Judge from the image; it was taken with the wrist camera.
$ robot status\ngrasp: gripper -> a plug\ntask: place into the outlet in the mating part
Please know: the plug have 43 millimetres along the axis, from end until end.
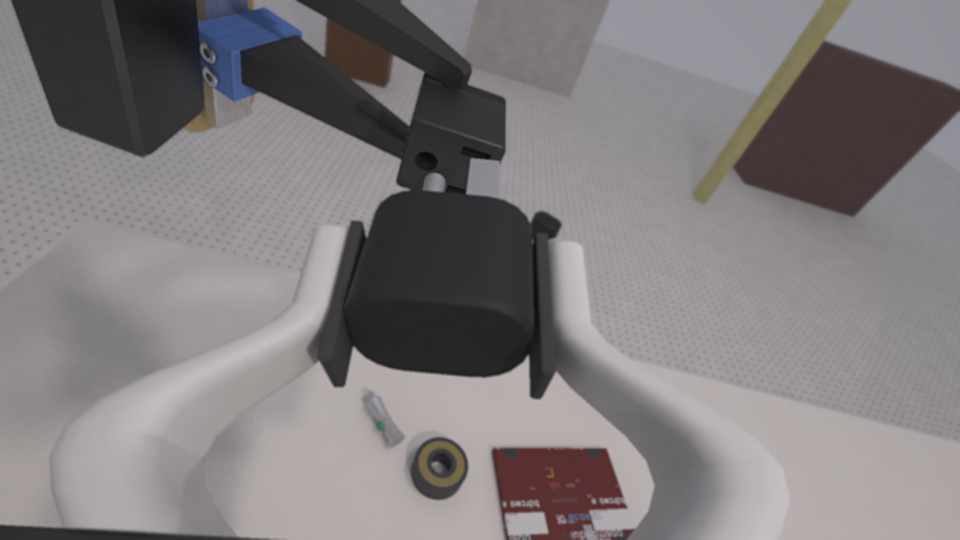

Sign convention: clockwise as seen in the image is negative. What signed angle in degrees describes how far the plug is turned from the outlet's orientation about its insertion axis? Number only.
16
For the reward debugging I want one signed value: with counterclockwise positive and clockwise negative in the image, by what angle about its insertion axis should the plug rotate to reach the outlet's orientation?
-16°
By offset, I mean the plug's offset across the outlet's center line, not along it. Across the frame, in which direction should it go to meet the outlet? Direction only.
left
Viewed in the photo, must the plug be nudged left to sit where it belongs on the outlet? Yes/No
Yes
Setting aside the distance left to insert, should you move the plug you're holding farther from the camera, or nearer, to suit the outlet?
Farther
